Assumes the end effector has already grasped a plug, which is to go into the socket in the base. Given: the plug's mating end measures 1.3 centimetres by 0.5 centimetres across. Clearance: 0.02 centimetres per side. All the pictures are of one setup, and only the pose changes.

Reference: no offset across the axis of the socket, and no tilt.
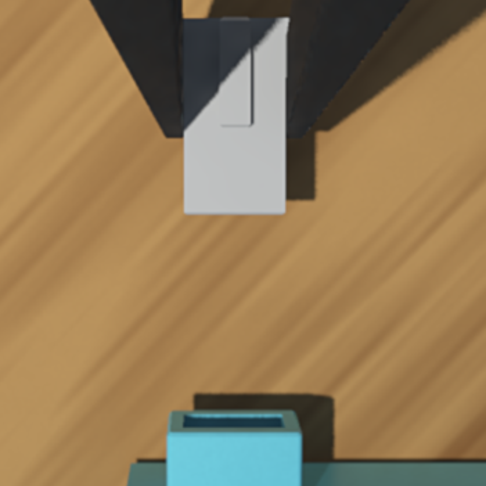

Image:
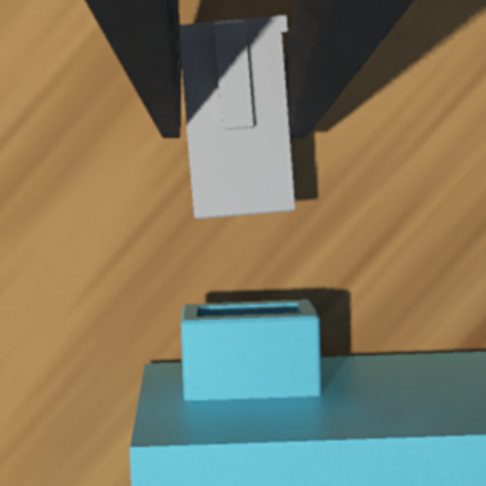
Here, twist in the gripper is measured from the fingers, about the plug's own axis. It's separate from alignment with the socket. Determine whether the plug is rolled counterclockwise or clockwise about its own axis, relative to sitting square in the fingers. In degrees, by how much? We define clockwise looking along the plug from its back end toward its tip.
0°

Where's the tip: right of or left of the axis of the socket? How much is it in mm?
0.2 mm left

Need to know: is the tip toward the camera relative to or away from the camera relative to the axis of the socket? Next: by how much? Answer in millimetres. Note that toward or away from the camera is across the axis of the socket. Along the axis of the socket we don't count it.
3.3 mm away

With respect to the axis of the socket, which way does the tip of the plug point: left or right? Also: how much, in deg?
3° right
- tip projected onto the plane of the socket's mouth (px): x=246, y=303
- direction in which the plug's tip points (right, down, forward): [0.08, 0.99, 0.10]

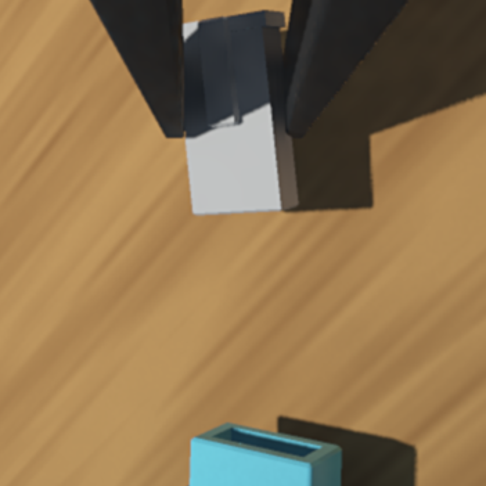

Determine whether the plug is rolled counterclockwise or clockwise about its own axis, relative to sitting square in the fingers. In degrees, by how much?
32° clockwise

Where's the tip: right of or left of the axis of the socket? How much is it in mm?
3.6 mm left

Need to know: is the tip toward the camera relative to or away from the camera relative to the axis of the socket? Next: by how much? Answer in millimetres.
2.0 mm away

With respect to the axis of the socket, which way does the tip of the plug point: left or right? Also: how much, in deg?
8° right
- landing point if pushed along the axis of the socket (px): x=238, y=435
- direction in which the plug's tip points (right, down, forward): [0.10, 0.99, 0.00]

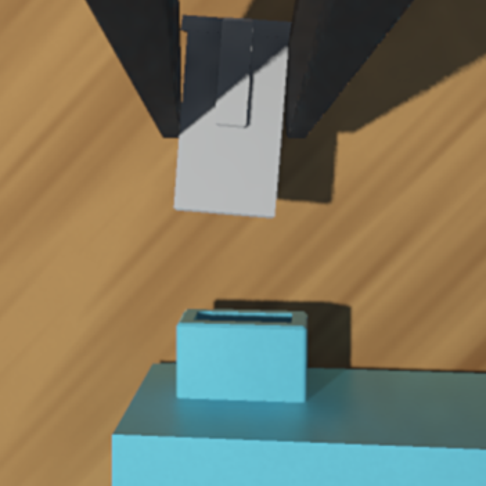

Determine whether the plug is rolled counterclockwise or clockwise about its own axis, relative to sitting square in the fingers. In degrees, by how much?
5° clockwise

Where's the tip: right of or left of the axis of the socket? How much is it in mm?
2.5 mm left

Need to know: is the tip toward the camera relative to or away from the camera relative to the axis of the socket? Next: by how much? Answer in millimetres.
5.2 mm toward

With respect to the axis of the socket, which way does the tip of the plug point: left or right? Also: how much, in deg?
4° left
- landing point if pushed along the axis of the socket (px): x=224, y=326
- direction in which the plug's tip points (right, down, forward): [-0.07, 1.00, 0.06]

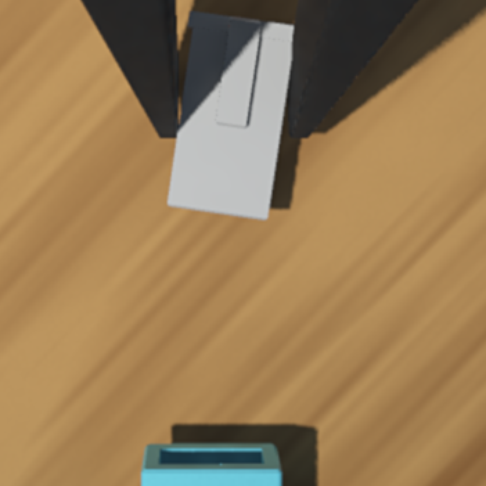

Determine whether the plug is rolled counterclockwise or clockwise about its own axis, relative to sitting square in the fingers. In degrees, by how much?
0°

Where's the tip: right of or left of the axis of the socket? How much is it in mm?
0.7 mm right

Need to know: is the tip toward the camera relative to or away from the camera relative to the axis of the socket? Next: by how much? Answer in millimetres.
4.9 mm away

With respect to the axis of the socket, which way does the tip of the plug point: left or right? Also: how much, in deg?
8° left
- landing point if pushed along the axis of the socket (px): x=216, y=442
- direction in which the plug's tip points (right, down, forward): [-0.14, 0.99, 0.05]

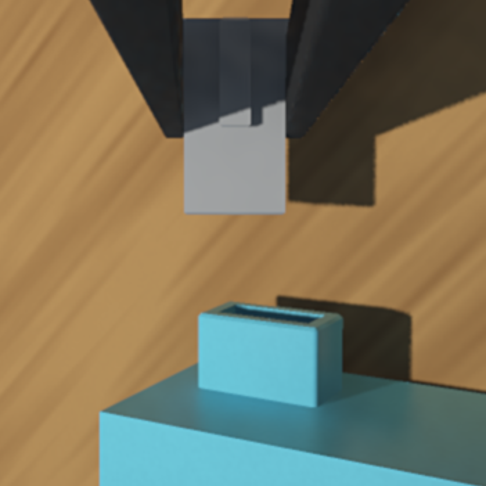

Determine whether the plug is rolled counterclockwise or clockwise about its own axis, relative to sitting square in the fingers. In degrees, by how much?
0°

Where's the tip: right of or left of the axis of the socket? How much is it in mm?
4.9 mm left

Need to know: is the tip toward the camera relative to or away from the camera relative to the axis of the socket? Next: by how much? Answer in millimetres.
2.6 mm toward

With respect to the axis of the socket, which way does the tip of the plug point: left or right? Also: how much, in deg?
0°
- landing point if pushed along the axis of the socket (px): x=233, y=317
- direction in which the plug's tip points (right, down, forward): [0.00, 1.00, 0.05]

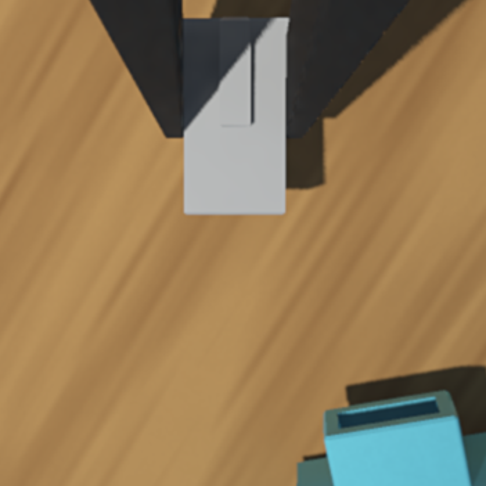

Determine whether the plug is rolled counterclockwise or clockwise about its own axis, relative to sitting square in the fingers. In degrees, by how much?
0°

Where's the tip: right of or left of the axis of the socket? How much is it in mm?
14.2 mm left

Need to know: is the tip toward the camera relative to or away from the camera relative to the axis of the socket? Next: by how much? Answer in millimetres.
0.3 mm away

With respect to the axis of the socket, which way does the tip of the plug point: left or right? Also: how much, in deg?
12° left
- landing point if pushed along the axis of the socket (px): x=282, y=432
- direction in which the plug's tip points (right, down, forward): [0.00, 1.00, 0.05]

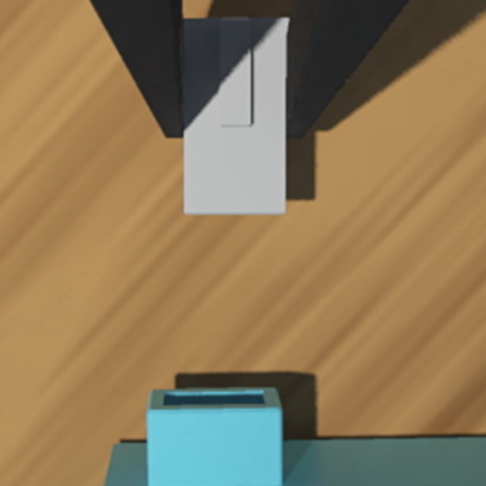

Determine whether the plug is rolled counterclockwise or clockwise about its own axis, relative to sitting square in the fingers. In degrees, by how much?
0°

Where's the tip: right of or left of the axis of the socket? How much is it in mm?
3.0 mm right

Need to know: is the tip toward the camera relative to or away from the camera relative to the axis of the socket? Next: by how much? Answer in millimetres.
0.2 mm away

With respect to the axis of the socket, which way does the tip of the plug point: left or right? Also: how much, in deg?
1° left
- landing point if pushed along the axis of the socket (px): x=236, y=397
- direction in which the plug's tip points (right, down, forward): [0.00, 1.00, 0.05]
